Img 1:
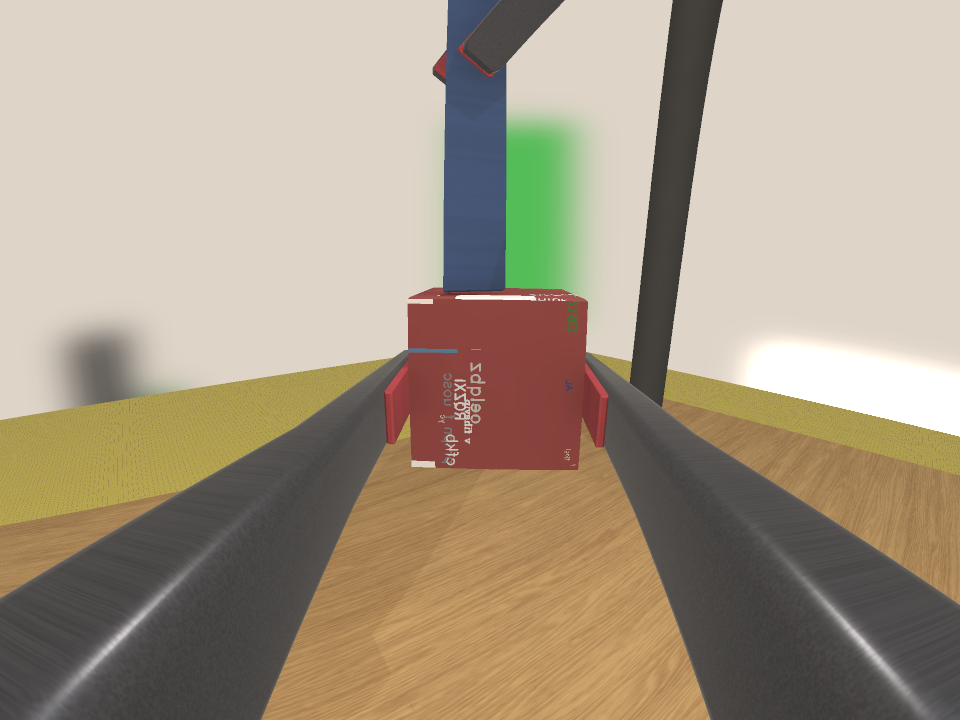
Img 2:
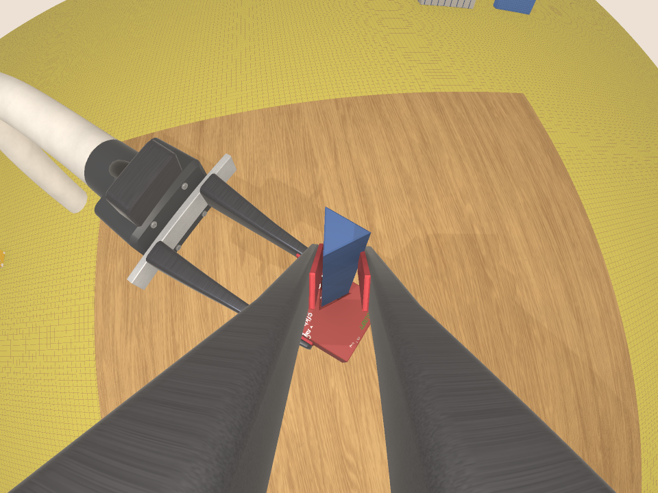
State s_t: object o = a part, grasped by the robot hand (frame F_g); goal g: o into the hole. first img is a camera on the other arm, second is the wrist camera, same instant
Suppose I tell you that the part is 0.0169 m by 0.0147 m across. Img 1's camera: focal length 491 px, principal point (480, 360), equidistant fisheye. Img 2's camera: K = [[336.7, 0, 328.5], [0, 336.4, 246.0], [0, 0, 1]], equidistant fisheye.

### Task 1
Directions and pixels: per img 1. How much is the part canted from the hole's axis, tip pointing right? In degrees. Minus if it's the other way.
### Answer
0.0
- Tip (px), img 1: (466, 290)
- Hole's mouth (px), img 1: (466, 293)
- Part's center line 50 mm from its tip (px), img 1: (468, 98)
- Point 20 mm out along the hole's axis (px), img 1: (466, 213)
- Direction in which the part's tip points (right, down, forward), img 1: [-0.01, 0.98, 0.20]
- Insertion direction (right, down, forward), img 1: [-0.01, 0.98, 0.20]
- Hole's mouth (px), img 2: (330, 292)
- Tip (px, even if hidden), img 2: (330, 292)
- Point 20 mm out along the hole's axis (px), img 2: (331, 283)
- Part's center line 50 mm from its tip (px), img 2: (334, 266)
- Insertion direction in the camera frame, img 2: [-0.03, 0.35, 0.94]
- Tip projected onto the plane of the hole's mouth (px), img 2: (330, 292)
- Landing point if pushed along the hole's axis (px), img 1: (466, 293)
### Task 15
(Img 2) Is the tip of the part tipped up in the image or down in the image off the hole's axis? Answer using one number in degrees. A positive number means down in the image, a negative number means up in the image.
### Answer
0.0
